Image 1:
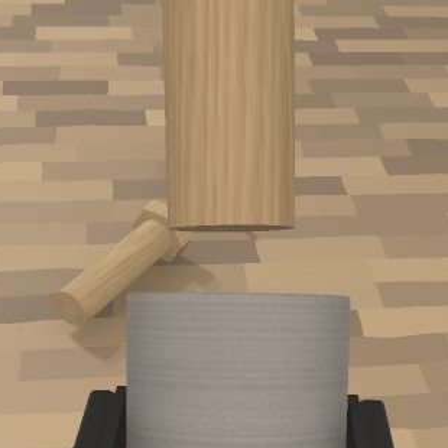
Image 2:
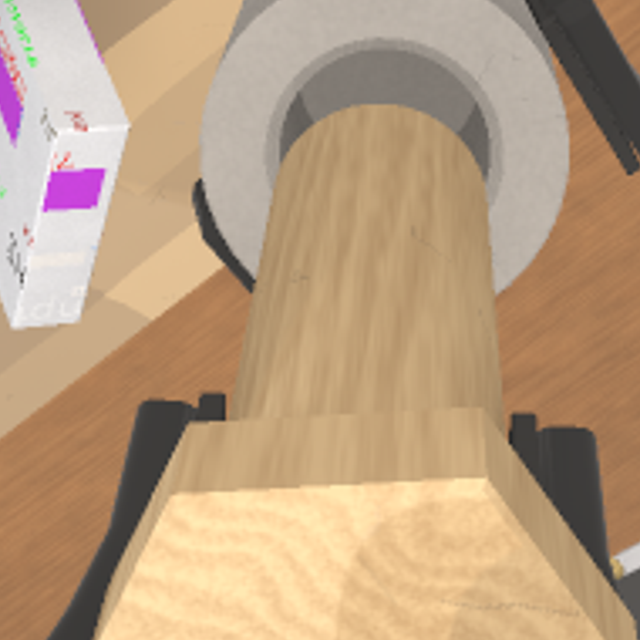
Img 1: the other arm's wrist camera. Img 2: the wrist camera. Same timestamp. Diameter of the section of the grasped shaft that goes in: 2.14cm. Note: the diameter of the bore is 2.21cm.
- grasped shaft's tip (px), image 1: (231, 228)
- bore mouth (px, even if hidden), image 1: (238, 295)
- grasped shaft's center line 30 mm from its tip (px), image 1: (228, 40)
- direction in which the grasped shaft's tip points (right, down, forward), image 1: [0.01, 0.98, 0.17]
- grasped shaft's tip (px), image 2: (379, 208)
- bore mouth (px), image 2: (384, 158)
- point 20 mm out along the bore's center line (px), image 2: (381, 214)
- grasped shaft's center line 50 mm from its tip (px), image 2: (367, 426)
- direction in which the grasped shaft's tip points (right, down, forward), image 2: [0.00, -0.48, 0.88]
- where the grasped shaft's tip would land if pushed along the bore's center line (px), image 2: (381, 177)
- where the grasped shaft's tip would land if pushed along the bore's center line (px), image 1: (230, 294)
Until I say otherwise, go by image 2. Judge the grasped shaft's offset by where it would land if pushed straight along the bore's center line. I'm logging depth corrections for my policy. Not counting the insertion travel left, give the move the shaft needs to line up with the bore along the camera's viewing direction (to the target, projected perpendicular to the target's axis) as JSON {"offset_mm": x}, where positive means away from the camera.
{"offset_mm": -2}
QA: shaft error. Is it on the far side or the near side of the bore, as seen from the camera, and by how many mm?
Far side, 2 mm
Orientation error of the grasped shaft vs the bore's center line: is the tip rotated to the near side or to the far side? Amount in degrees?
near side, 2.8 degrees
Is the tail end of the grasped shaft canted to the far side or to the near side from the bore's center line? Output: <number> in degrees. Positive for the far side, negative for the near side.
2.8
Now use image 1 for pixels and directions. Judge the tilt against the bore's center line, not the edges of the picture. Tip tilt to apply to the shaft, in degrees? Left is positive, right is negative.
+1.6°
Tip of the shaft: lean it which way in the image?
Left
